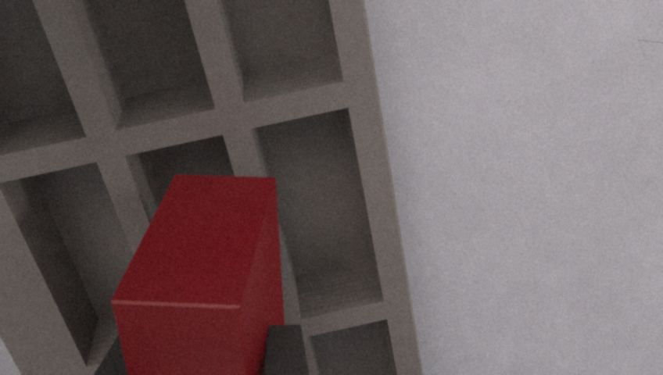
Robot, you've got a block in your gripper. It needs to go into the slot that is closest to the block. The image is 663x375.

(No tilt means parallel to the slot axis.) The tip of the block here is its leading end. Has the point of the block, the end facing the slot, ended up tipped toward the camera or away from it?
Toward the camera
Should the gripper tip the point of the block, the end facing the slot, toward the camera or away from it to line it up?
Away from it
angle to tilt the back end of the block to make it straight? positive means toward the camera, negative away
+4°
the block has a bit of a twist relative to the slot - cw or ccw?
cw
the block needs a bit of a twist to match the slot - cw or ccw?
ccw
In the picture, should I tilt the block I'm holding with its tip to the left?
Yes
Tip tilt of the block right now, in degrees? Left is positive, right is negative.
-11°
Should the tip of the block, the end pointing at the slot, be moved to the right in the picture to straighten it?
No
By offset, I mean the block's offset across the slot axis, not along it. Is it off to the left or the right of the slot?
right
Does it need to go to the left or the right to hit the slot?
left
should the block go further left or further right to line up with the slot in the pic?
further left
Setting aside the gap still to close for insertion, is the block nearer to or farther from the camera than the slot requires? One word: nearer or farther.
farther
